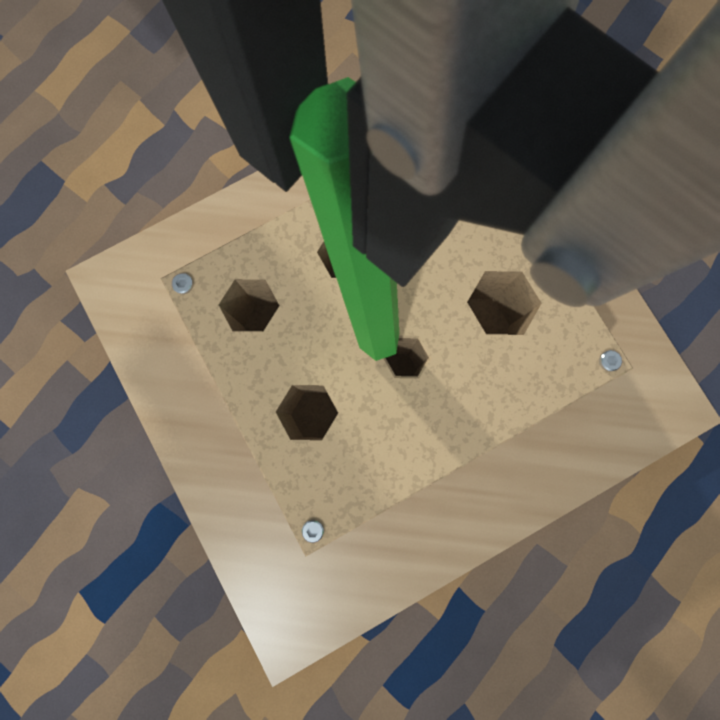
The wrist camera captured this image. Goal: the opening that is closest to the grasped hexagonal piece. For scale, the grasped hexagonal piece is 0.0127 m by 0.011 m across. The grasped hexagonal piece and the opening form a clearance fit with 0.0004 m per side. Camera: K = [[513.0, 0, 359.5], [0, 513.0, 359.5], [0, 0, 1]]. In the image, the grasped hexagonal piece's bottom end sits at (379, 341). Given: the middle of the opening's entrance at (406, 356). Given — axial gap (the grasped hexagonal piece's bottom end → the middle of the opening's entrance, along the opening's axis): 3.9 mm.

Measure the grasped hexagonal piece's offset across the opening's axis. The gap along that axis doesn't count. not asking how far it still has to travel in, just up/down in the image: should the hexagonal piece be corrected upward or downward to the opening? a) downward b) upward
a
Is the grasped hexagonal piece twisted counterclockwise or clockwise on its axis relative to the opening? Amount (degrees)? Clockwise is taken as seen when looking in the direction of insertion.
counterclockwise, 20.9 degrees
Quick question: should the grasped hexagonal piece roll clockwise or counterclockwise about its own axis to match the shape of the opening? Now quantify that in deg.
clockwise, 20.9 degrees
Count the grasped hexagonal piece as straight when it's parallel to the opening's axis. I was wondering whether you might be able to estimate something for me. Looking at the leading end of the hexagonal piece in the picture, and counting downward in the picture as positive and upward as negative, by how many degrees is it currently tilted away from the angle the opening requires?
+7.3°
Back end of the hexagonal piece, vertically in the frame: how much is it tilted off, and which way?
7.3°, up
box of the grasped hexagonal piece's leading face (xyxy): [360, 322, 399, 360]
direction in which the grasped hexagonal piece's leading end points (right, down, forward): [0.09, 0.25, 0.96]
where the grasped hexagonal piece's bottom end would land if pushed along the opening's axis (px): (379, 343)
